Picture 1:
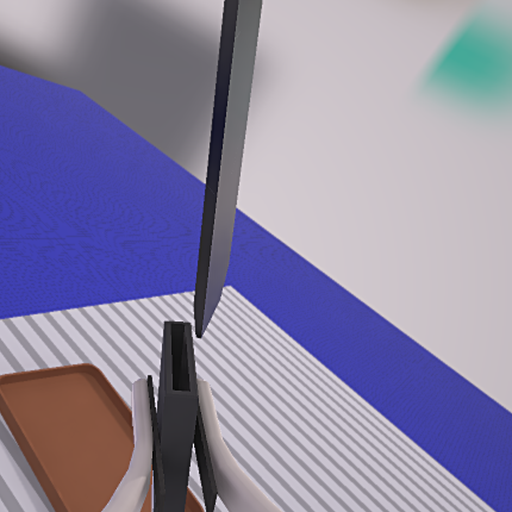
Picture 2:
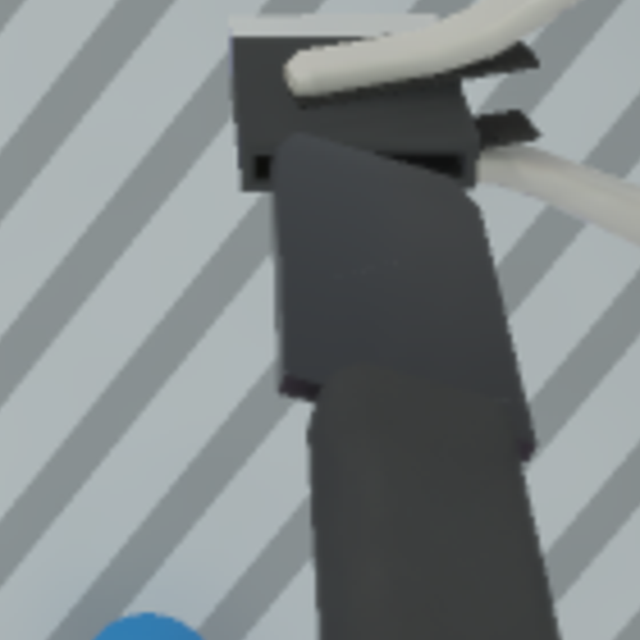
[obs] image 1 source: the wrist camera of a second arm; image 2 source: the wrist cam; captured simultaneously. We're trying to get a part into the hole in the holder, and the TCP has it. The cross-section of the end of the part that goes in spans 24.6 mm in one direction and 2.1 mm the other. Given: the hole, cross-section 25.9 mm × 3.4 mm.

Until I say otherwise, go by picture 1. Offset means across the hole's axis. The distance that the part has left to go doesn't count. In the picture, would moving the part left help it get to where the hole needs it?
Yes

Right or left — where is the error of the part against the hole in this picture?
Right

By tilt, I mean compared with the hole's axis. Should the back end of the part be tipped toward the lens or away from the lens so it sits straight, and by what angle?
Toward the lens, 2°

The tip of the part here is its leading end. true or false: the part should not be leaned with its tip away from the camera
false

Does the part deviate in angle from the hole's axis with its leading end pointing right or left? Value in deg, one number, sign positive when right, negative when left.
0

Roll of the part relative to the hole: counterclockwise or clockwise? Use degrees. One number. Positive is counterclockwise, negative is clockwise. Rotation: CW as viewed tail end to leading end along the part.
-17
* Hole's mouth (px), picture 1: (179, 353)
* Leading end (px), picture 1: (208, 317)
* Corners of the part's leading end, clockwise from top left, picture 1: (215, 299), (220, 300), (201, 338), (195, 337)
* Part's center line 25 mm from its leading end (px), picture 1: (222, 199)
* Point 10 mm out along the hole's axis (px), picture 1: (183, 313)
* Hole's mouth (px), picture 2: (360, 166)
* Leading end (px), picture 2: (371, 157)
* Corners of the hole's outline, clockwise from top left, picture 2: (254, 154), (467, 152), (464, 178), (254, 180)
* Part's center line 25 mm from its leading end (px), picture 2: (385, 252)
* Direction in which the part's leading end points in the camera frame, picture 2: [0.03, -0.57, 0.82]
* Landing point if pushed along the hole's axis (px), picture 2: (364, 126)
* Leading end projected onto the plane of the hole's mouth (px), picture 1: (203, 356)
